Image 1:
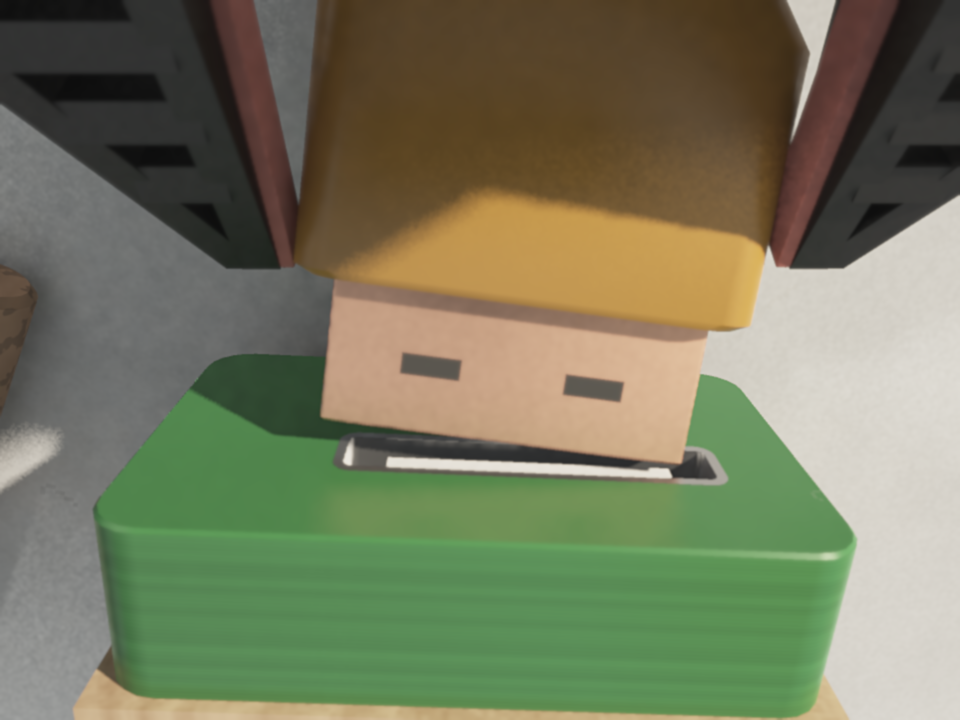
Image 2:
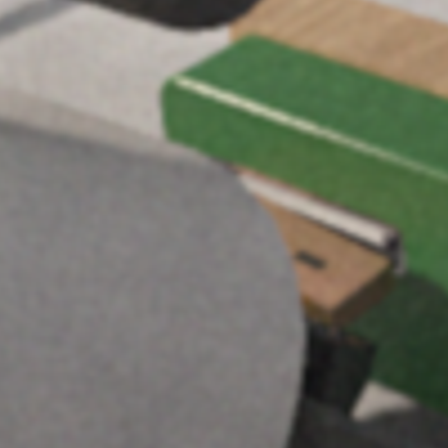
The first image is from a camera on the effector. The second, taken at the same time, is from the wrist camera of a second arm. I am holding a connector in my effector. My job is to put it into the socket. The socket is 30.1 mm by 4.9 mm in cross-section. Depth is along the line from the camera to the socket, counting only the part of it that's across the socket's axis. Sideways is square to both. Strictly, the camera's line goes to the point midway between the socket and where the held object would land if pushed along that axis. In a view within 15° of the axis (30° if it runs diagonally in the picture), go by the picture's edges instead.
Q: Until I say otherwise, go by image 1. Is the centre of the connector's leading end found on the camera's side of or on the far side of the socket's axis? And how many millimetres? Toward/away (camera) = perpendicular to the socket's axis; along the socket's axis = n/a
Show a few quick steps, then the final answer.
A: Image 1: leading end at [501, 435], socket at [530, 458]
Image 2: leading end at [309, 230], socket at [302, 213]
Let g be the gap along the axis, d the offset away from image 1's camera, and s the offset to the right in image 1
s ≈ -2.5 mm
In image 1 it looks 1.7 mm out along the axis: 0.89 g + 0.47 d + 0.01 s = 1.7
In image 2 it looks 2.1 mm across the axis (down is positive): 0.71 d - 0.71 s = 2.1
Solving: g = 1.7 mm, d = 0.5 mm
Final answer: far side, 0.5 mm
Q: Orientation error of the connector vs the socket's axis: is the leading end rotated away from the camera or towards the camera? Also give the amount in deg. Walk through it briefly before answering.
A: If it were straight, the connector would be seen about 64° from end-on
It's seen about 72° from end-on
Its tail end leans 72 - 64 = 8° away from the camera, so its leading end points towards the camera
Final answer: towards, 8°
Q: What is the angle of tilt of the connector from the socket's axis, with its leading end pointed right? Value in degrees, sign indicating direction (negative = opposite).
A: -4
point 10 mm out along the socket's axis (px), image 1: [539, 344]
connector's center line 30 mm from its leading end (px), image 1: [560, 52]
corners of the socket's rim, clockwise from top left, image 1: [351, 437], [702, 451], [719, 480], [342, 465]
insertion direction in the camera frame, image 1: [-0.05, 0.93, 0.36]
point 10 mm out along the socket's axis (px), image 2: [245, 250]
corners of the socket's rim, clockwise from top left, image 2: [210, 160], [397, 233], [400, 269], [214, 195]
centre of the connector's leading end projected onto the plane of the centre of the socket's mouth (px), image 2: [318, 224]
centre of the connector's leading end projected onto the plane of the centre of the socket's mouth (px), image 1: [500, 453]
